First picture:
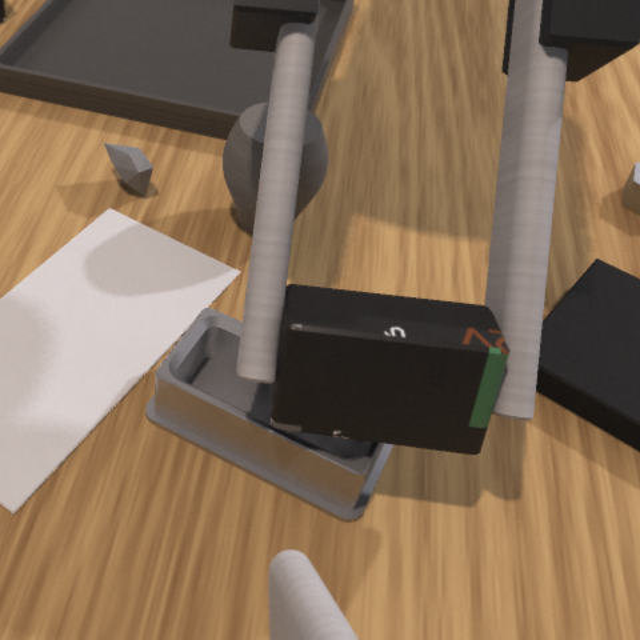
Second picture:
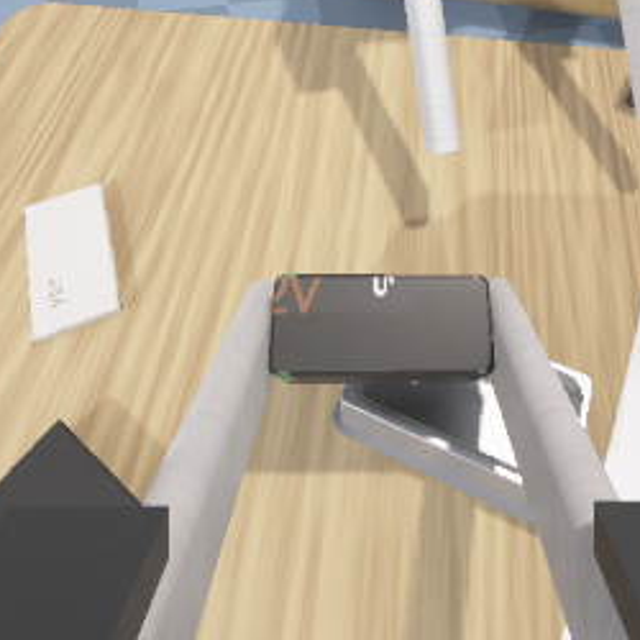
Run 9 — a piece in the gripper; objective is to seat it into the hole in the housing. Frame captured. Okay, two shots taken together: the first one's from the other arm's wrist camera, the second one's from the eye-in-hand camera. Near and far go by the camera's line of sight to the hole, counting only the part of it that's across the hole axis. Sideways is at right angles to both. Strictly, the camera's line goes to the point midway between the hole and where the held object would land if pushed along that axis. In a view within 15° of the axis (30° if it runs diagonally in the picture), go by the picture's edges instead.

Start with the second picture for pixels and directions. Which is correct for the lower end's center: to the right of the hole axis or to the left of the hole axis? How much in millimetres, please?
Left, 22.1 mm

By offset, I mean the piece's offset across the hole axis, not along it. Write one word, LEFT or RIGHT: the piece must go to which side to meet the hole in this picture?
RIGHT

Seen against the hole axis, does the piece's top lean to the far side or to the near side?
Near side

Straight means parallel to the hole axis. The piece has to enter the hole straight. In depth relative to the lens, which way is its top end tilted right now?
Toward the lens

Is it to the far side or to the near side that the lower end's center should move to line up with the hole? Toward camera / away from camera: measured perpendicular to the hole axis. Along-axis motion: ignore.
Near side

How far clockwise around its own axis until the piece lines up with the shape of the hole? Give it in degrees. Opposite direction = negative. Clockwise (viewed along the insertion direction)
23

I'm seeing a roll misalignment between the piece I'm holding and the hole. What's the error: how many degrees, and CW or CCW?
23° CCW

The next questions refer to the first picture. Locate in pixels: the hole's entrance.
x=277, y=382

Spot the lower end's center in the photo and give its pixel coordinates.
x=369, y=417

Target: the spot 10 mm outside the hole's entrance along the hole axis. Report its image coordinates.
x=282, y=355

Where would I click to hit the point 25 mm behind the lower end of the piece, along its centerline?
x=389, y=324

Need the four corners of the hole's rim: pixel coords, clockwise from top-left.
x=211, y=318, x=385, y=395, x=354, y=457, x=172, y=370

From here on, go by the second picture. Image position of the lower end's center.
x=379, y=338

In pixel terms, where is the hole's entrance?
x=467, y=388

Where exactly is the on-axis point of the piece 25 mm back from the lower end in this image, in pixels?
x=381, y=324

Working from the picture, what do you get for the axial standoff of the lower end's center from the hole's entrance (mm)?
3.9 mm

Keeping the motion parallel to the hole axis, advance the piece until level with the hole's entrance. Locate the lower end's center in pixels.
x=379, y=344

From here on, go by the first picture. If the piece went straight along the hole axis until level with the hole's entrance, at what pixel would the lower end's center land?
x=366, y=427
